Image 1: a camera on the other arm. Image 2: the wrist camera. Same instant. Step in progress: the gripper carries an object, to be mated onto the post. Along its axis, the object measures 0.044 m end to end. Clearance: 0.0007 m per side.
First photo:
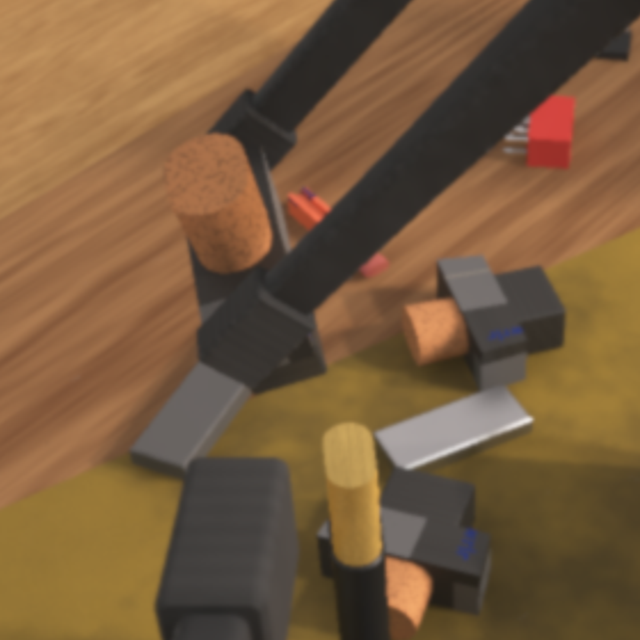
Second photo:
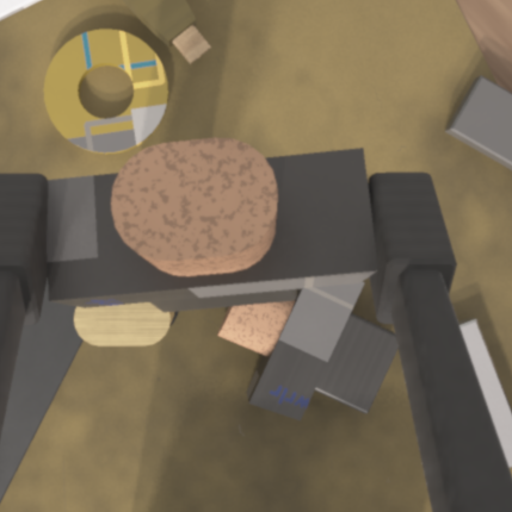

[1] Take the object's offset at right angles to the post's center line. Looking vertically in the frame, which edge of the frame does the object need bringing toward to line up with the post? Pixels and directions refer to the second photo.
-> The bottom edge

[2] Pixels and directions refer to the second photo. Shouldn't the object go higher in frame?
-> No

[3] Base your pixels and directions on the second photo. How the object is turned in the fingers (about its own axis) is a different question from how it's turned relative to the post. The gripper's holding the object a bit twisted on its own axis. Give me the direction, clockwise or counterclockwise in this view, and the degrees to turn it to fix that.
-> Clockwise, 4°

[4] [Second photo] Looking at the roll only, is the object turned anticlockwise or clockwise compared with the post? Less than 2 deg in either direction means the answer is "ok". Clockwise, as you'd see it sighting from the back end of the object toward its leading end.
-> anticlockwise

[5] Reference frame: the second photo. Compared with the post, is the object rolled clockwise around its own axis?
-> no

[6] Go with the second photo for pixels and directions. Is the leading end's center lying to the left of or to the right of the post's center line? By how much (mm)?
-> 18.1 mm right

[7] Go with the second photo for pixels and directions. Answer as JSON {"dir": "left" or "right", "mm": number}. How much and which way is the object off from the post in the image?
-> {"dir": "right", "mm": 18.1}

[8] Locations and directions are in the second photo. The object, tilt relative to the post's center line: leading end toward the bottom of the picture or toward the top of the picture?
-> down
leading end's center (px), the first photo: x=281, y=342
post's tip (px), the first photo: x=349, y=454
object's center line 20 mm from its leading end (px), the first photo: x=249, y=272
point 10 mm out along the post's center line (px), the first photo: x=346, y=418
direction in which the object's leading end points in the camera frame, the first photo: [0.17, 0.54, 0.82]
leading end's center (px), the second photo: x=224, y=261
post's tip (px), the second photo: x=122, y=318
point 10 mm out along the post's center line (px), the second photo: x=116, y=325
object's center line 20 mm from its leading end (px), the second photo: x=213, y=238
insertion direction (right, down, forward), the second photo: [0.00, 0.01, 1.00]
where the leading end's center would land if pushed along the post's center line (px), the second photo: x=222, y=258
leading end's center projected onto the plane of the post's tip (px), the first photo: x=288, y=394
